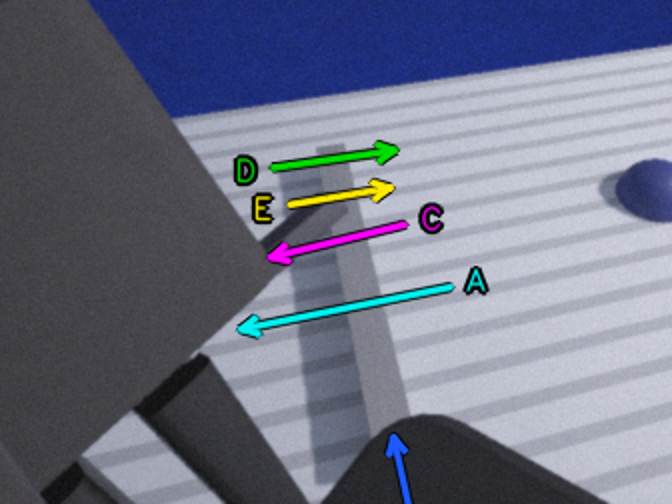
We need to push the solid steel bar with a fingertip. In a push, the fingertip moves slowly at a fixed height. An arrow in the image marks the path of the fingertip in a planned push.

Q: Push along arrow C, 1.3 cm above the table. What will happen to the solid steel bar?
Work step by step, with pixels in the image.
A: The push goes from (404, 224) to (271, 257).
In the image, it goes mostly left.
The center of mass is at (357, 278). Projected to the push's height, it's at (357, 273).
The push's line passes above the center of mass.
Pushing left, above the center of mass, turns it counterclockwise.
Answer: It slides, and turns counterclockwise by about 40° (seen from above).
